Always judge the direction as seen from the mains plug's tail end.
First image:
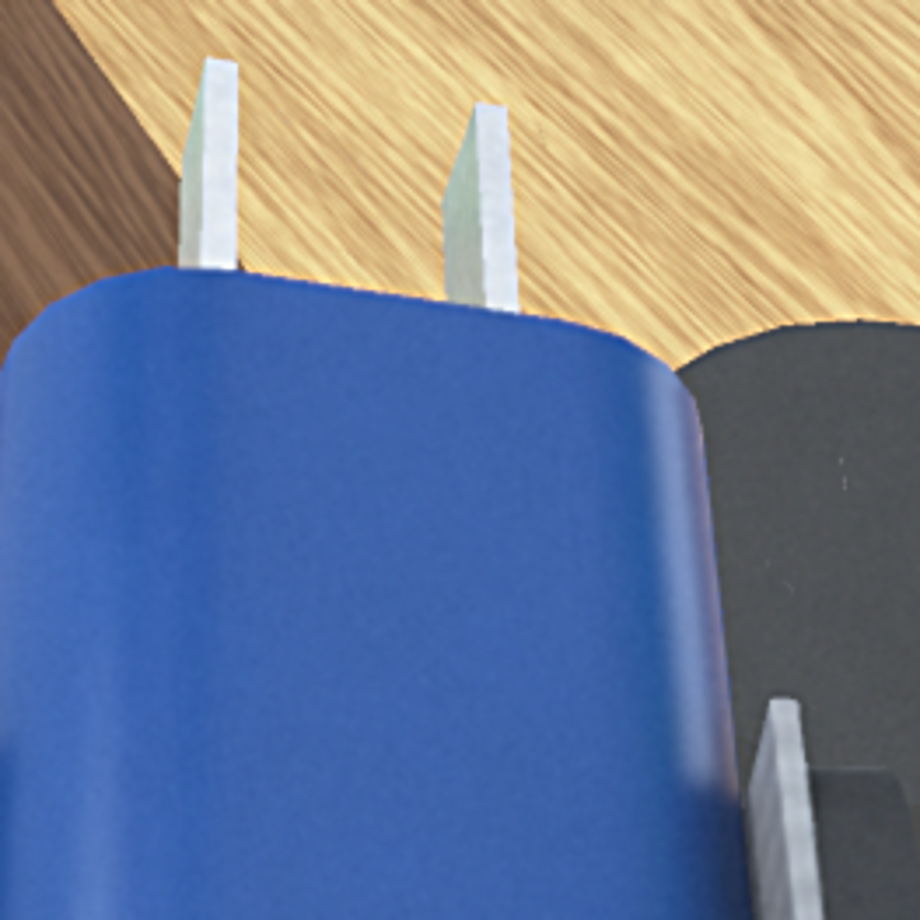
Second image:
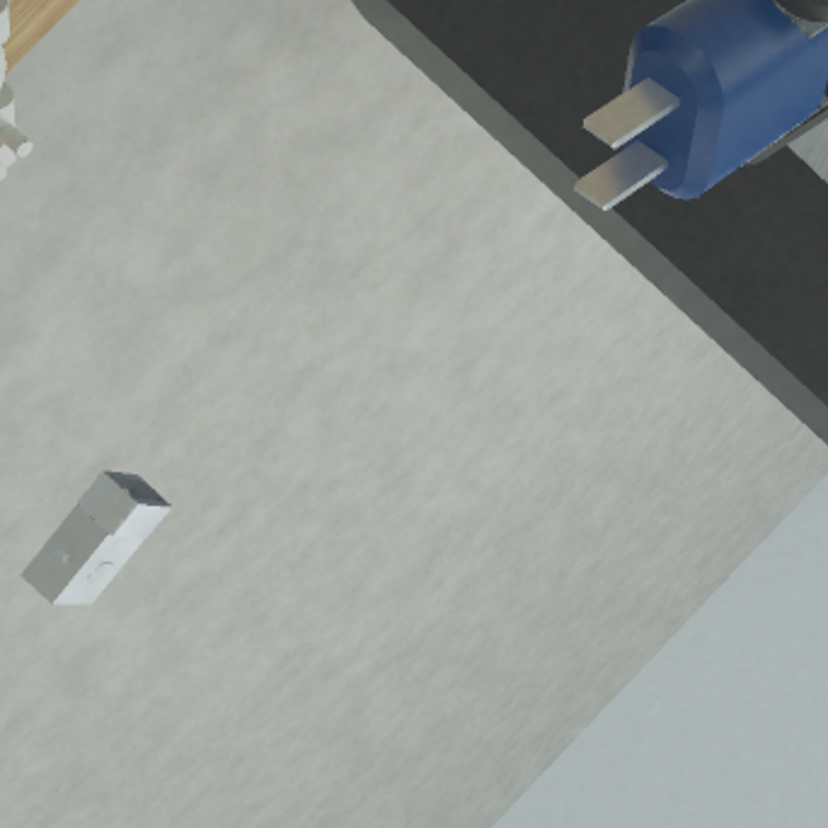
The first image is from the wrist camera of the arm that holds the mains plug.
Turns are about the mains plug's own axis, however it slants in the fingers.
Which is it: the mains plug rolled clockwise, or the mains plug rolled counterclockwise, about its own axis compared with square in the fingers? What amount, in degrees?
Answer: Clockwise, 12°
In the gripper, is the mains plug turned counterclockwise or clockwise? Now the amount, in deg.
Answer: Clockwise, 12°
